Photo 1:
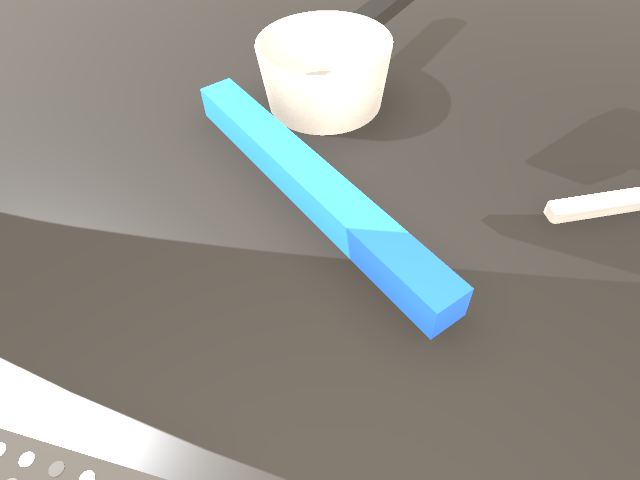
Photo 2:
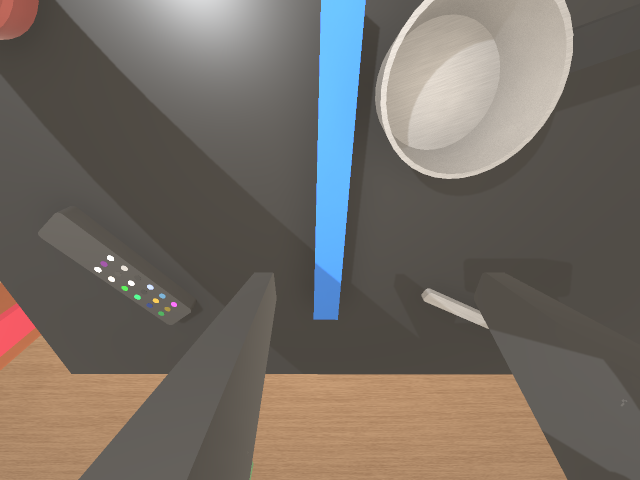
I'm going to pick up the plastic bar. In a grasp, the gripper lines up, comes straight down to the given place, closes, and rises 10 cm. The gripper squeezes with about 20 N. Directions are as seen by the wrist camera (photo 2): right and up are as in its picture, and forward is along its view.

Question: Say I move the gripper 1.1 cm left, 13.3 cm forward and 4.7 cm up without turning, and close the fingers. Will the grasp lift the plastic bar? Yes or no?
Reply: No
